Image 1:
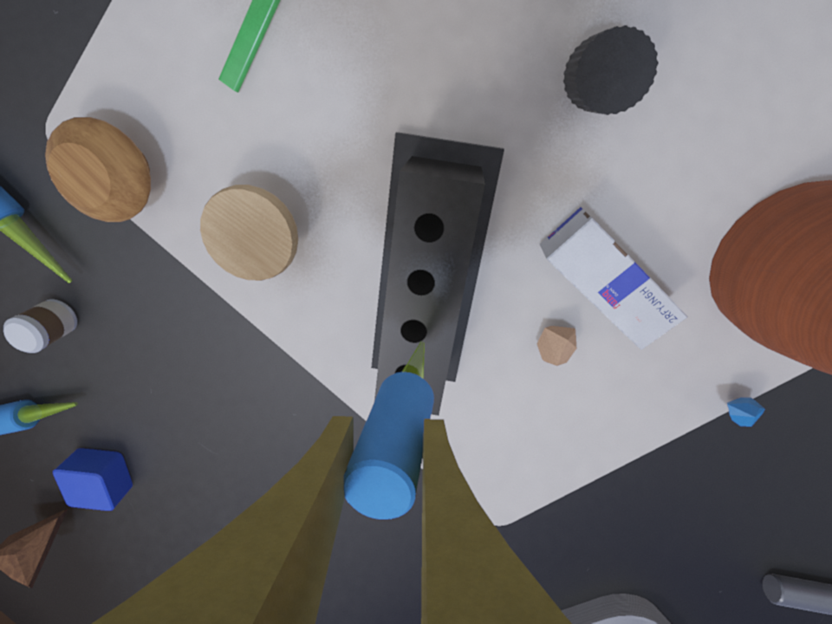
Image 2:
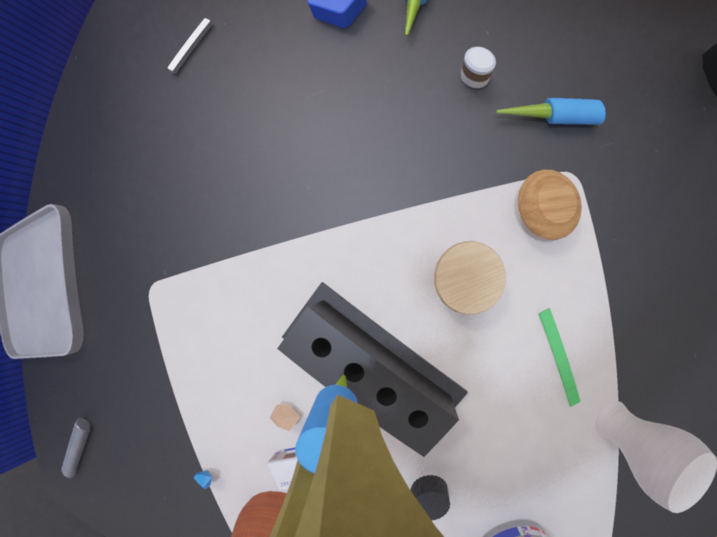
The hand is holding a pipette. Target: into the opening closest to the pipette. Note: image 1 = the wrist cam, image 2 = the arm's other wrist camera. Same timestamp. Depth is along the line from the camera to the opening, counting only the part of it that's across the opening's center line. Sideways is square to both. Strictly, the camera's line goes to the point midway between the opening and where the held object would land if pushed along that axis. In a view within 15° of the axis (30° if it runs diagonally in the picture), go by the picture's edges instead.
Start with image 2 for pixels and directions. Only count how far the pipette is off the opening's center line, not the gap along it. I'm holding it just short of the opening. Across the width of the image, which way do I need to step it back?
To the right.
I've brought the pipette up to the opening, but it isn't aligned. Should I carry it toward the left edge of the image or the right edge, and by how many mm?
The right edge, 4 mm
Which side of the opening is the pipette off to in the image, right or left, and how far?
Left, 4 mm
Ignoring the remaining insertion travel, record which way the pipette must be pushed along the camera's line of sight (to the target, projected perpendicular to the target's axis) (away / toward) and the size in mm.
Toward, 4 mm
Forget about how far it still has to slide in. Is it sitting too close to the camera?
No
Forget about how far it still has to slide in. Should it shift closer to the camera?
Yes
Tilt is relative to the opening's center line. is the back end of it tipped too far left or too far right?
right
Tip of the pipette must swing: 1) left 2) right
2
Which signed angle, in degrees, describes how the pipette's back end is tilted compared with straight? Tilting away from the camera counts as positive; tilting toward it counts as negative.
-2°
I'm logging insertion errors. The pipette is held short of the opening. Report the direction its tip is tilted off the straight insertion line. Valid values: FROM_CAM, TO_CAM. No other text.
FROM_CAM
